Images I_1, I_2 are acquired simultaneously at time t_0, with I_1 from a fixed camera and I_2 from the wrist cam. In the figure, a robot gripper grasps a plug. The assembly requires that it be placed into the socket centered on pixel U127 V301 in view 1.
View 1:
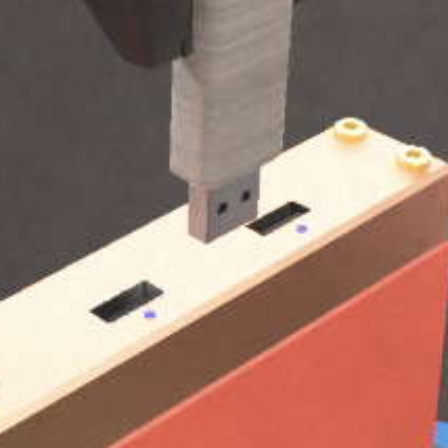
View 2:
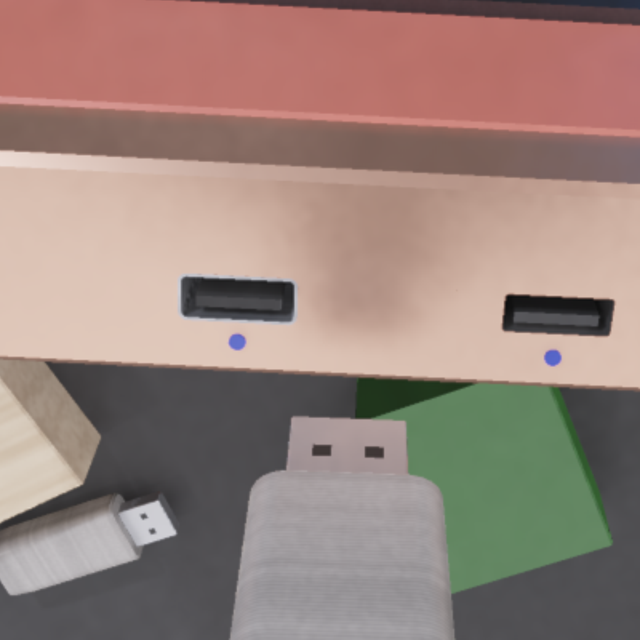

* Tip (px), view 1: (222, 226)
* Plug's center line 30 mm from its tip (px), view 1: (231, 58)
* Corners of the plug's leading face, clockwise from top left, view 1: (185, 234), (238, 207), (258, 218), (206, 246)
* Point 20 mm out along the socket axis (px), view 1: (124, 197)
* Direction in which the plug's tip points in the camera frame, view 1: [0.01, 0.82, 0.57]
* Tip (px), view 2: (348, 434)
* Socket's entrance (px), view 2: (237, 299)
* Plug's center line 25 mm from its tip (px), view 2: (343, 612)
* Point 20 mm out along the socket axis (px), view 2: (212, 398)
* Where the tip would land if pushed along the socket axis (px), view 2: (351, 371)
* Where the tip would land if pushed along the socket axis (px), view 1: (222, 290)
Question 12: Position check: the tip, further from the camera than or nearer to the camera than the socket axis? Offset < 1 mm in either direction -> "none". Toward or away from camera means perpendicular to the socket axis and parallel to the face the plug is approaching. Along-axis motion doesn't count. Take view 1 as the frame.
Further
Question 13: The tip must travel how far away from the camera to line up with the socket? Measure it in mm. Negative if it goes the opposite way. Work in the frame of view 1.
-2.8
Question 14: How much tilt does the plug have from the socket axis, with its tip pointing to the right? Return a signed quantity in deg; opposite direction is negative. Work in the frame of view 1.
-2
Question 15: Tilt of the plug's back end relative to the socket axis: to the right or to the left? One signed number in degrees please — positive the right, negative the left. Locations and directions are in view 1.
2
